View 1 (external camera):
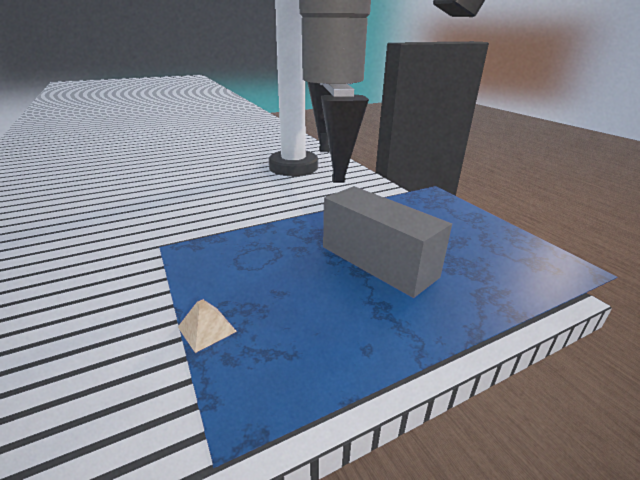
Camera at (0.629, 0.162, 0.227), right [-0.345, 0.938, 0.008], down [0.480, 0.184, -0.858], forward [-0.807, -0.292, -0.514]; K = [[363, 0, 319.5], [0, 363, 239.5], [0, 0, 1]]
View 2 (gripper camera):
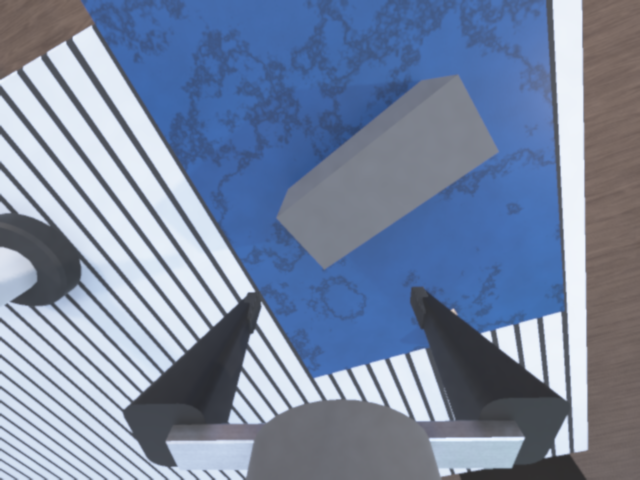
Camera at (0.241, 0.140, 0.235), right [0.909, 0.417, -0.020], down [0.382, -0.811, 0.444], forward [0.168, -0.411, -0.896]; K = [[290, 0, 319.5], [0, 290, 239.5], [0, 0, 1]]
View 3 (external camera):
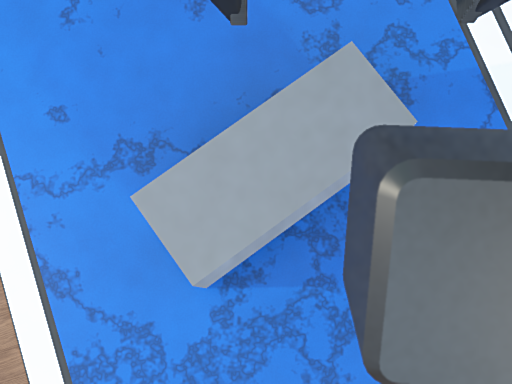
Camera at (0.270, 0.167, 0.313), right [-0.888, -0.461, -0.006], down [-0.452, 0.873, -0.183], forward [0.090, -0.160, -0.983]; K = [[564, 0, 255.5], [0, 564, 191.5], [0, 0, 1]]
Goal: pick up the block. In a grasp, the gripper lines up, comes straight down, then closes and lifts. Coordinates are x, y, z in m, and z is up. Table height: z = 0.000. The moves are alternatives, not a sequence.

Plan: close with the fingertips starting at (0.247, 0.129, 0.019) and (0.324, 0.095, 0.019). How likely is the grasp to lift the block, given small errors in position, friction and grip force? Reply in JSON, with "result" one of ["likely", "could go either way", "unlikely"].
{"result": "likely"}

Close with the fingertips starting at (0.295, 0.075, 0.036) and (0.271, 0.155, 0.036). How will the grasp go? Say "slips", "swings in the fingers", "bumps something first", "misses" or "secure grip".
bumps something first

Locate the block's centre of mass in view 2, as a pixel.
(373, 174)

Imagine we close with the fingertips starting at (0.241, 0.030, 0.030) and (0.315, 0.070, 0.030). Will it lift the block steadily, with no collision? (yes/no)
no

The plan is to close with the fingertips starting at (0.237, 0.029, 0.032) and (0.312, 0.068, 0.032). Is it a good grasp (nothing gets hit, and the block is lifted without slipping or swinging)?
No.

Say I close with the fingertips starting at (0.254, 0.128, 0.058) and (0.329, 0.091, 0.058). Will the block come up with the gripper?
Yes

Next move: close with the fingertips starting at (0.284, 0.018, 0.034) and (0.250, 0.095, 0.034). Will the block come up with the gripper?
No.

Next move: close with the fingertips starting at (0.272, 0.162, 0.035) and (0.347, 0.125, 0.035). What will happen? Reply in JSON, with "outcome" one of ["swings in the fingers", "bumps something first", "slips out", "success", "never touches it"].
{"outcome": "success"}
